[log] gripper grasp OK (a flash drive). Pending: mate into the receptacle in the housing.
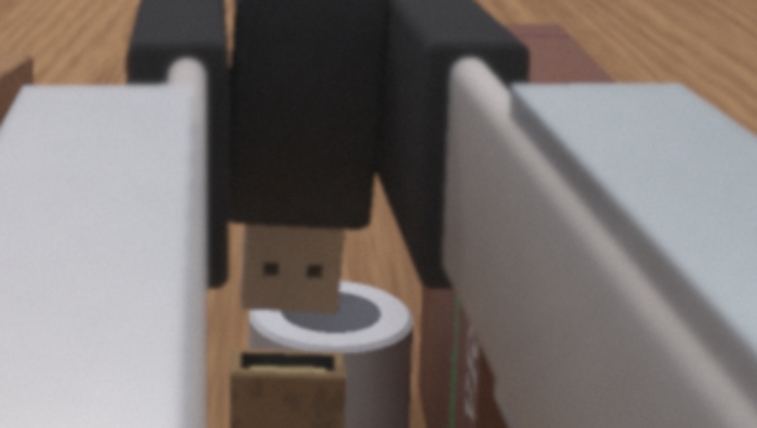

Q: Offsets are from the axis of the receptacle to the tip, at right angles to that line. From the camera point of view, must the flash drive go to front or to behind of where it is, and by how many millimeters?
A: To behind, 3.9 mm

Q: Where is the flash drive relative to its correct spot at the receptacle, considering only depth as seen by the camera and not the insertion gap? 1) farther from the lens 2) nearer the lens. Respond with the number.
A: 2

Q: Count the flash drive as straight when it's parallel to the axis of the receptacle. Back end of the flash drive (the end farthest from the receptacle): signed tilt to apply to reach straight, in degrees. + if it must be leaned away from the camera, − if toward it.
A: 2°

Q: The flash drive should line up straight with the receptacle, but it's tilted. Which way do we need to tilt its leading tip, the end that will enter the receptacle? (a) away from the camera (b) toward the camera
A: b

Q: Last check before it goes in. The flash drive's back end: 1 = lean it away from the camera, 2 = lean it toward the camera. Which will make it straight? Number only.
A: 1

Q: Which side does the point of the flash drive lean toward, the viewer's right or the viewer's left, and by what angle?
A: The viewer's left, 3°

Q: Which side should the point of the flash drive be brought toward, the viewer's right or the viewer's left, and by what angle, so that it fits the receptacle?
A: The viewer's right, 3°

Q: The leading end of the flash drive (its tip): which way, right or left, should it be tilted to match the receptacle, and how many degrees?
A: Right, 3°
